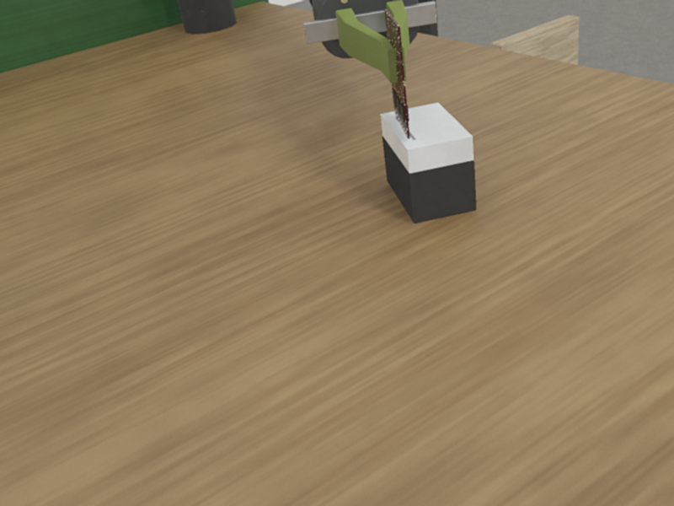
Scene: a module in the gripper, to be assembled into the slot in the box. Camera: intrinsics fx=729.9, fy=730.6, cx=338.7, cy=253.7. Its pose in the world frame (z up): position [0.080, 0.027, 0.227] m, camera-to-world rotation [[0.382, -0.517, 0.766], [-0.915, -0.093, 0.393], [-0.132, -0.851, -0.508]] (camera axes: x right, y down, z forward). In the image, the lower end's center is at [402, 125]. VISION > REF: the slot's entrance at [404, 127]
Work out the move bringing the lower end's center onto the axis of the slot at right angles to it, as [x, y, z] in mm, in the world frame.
[2.7, -0.6, 0.0]
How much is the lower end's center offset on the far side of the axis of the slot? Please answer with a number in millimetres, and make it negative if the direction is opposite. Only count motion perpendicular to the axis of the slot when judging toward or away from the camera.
-2
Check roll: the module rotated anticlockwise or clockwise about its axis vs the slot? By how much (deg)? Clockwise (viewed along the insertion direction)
5° clockwise
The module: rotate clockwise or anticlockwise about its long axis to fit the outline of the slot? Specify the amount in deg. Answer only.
5° anticlockwise
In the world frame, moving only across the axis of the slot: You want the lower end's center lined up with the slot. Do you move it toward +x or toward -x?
+x
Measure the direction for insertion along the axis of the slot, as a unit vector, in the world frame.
[0.00, 0.00, -1.00]
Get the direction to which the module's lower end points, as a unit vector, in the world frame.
[0.00, 0.00, -1.00]
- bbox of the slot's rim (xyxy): [393, 115, 416, 140]
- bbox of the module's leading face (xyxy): [394, 113, 410, 139]
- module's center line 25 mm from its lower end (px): [398, 88]
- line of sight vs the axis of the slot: 69°
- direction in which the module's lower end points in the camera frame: [0.13, 0.85, 0.51]
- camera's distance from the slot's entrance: 48.1 cm
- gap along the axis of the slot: 2 mm
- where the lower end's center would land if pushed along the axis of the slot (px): [402, 128]
